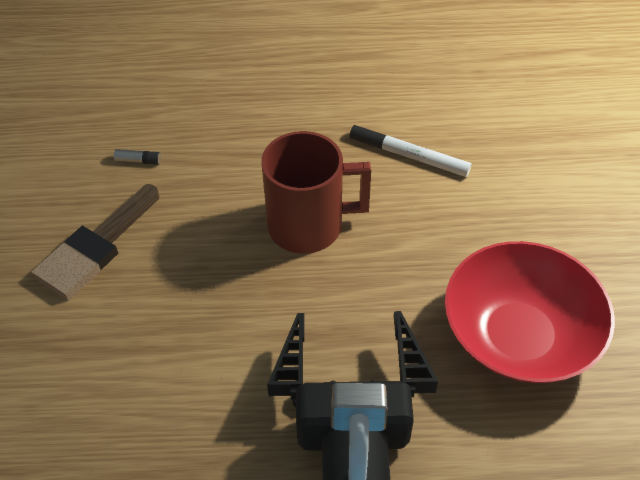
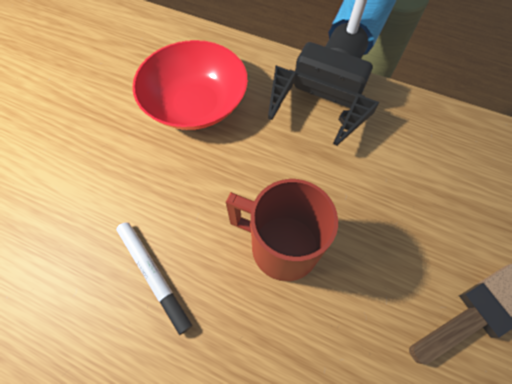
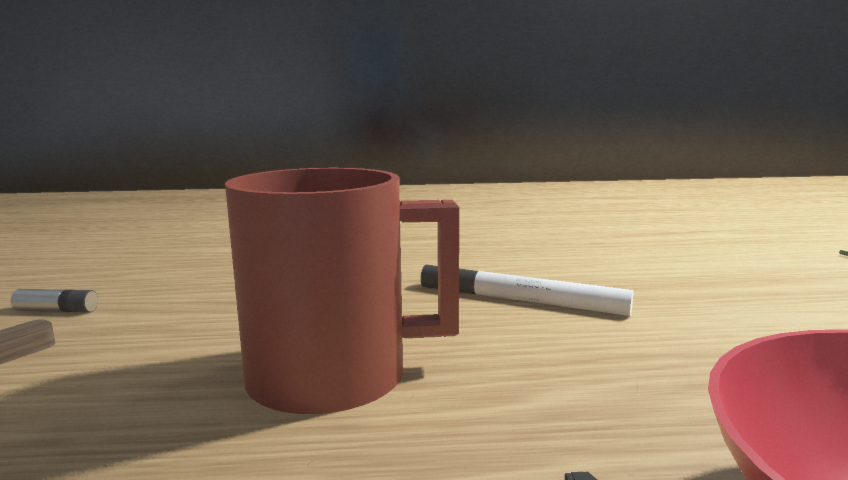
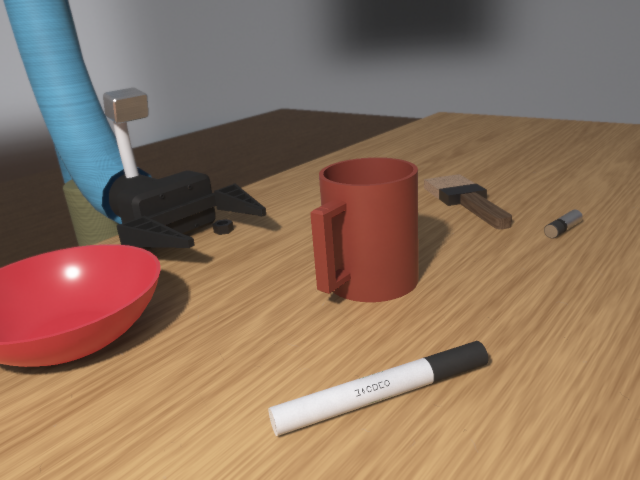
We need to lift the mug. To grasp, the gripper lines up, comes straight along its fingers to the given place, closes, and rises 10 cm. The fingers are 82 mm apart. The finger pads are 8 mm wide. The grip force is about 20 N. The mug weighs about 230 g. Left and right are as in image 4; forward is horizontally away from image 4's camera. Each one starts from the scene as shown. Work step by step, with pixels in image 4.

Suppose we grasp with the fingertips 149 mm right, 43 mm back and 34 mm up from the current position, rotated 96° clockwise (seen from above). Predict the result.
Open fingertips: (356, 187) and (431, 205)
Their height above the table: 69 mm
Way in: clear.
The fingers overlap it by 13 mm from their tips.
They meet a corner or a slope.
That's too steep for friction to hold.
Answer: It slips out as the fingers close.

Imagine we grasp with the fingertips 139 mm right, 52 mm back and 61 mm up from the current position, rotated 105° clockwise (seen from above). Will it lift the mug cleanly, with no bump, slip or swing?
Open fingertips: (350, 159) and (414, 179)
Their height above the table: 96 mm
Way in: clear.
The fingers overlap it by 26 mm from their tips.
Width at the pads: 71 mm
Once gripped, the pads press on it about 20° from head-on.
Weight: about 230 g
Center of mass: (366, 237)
The pads can hold that.
Answer: Yes.
